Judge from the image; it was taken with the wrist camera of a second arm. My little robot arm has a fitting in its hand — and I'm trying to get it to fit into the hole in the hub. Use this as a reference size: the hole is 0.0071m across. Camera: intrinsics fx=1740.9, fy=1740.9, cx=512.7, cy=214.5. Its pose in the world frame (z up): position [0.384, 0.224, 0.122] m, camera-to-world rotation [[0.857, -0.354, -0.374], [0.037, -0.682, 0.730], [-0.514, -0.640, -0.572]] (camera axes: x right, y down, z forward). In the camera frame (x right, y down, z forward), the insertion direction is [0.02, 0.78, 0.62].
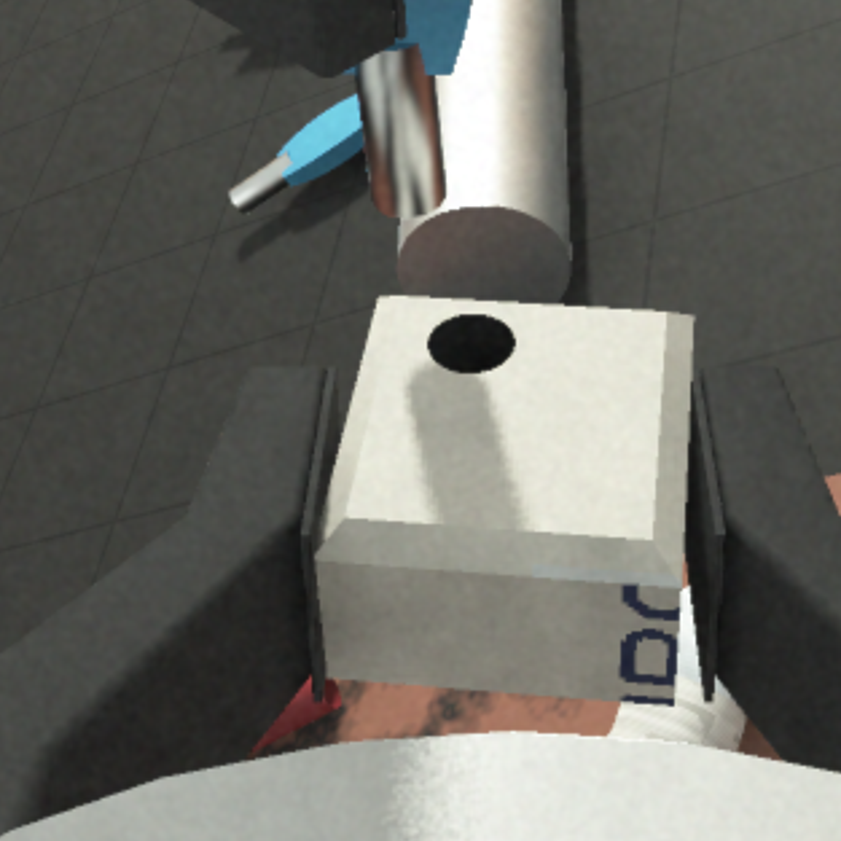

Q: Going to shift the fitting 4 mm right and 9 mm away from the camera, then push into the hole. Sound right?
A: No. That move goes the wrong way. Tilt the fitting's rear end 2 deg right and 3 deg toward the camera, pivoting on its tip. Move the fitting 4 mm right and 9 mm toward the camera. Then push it straight in.
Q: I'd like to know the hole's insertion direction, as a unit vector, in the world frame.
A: [-0.49, -0.08, -0.87]
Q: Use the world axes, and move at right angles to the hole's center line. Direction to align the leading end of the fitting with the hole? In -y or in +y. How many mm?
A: 8 mm -y
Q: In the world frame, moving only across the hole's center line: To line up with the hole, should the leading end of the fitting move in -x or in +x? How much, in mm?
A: 5 mm +x
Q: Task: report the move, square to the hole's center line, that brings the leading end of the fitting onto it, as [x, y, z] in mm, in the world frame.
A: [4.9, -8.4, -2.0]
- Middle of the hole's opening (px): [471, 343]
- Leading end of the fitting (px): [409, 196]
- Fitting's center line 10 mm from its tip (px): [397, 92]
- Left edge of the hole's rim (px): [427, 345]
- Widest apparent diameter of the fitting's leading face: 76 px
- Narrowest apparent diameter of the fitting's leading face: 44 px
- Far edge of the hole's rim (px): [469, 313]
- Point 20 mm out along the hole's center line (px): [462, 141]
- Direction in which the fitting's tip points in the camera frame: [0.06, 0.81, 0.59]
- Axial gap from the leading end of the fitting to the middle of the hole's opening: 8 mm
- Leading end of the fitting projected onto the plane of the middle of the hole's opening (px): [415, 274]
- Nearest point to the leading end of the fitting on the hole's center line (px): [468, 264]
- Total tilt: 3 deg
